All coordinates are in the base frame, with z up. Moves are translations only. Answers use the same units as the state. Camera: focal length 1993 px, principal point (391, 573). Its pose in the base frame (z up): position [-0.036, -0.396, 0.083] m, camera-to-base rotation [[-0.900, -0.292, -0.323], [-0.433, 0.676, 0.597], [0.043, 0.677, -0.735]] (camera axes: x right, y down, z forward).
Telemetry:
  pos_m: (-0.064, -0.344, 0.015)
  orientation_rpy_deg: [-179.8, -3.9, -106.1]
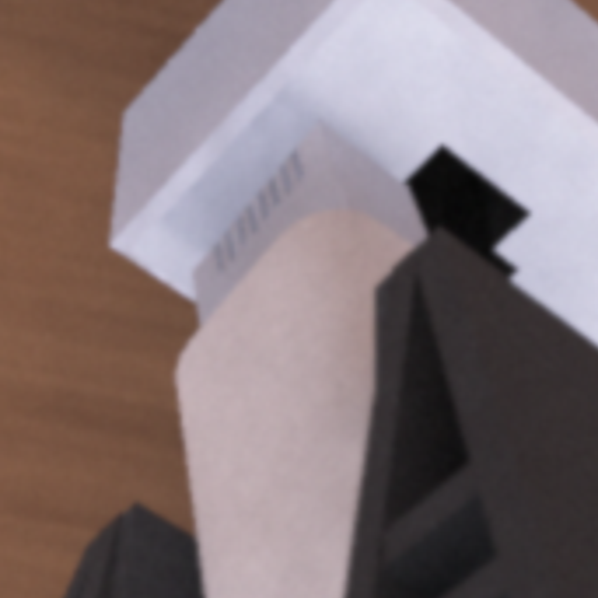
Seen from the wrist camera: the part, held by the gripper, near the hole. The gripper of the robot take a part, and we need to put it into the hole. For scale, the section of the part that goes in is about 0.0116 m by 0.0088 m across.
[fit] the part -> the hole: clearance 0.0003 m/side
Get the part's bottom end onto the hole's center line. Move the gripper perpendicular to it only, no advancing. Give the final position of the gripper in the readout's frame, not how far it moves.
(-0.071, -0.344, 0.015)
